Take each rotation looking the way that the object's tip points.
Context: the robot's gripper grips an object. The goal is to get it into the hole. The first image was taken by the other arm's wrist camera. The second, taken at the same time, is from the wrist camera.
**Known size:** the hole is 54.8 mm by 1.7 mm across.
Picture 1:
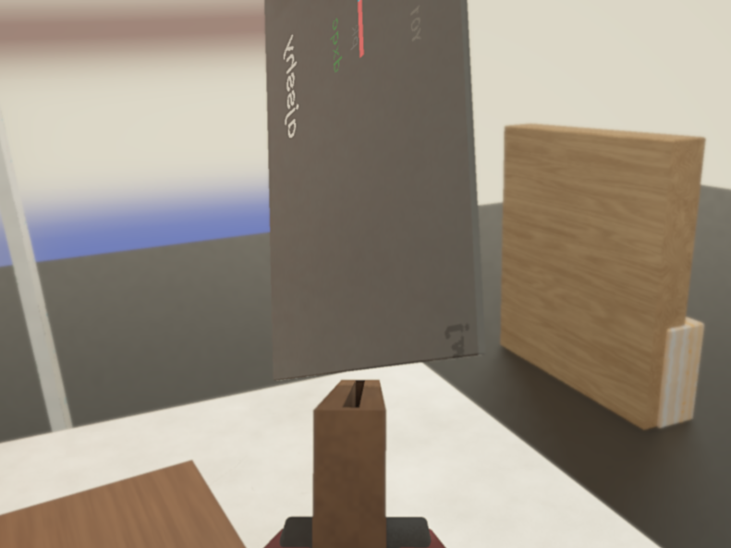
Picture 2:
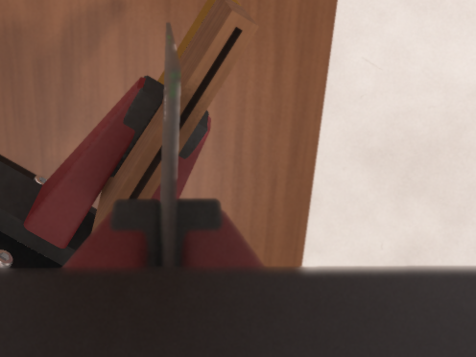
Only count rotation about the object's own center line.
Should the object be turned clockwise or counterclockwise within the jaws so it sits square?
Counterclockwise

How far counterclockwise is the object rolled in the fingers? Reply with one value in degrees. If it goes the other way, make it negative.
-2

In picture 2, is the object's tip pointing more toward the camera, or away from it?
Away
